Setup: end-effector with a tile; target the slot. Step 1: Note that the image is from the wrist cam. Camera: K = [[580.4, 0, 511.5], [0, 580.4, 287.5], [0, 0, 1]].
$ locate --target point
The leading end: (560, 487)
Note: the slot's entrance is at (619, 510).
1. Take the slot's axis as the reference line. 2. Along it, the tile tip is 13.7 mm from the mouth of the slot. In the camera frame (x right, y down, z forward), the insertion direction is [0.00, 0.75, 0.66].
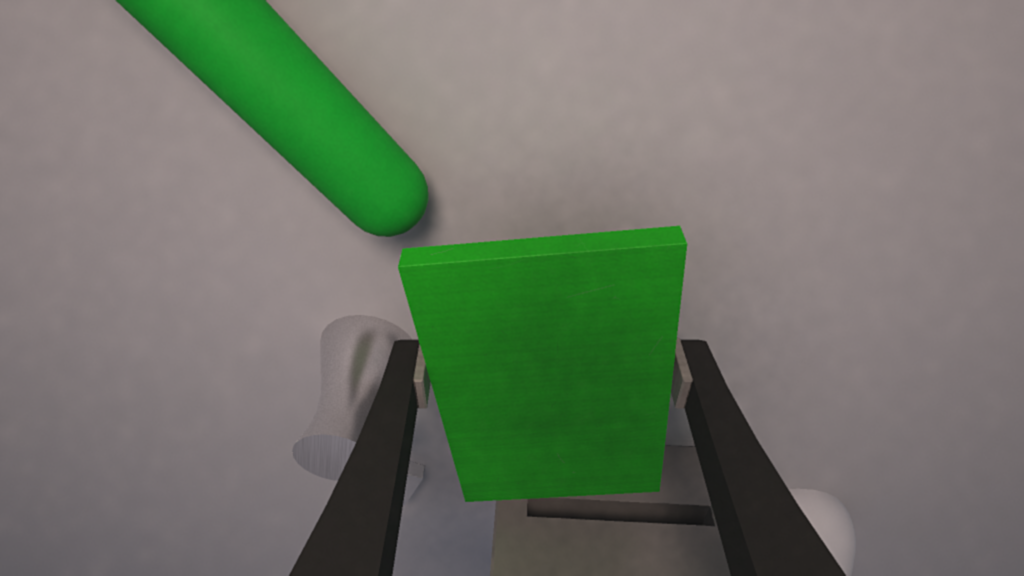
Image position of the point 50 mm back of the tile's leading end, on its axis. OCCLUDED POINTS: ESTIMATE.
(551, 387)
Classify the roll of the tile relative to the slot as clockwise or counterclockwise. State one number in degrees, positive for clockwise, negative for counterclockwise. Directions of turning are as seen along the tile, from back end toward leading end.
-3
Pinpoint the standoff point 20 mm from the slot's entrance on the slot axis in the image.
(626, 479)
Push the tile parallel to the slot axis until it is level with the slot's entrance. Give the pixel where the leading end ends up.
(558, 508)
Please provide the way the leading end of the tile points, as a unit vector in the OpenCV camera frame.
[0.10, 0.76, 0.64]
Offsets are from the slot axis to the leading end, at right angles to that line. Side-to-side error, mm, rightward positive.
-20.1 mm
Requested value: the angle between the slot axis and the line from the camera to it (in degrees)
29°
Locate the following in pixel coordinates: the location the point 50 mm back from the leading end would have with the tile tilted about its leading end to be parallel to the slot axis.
(570, 389)
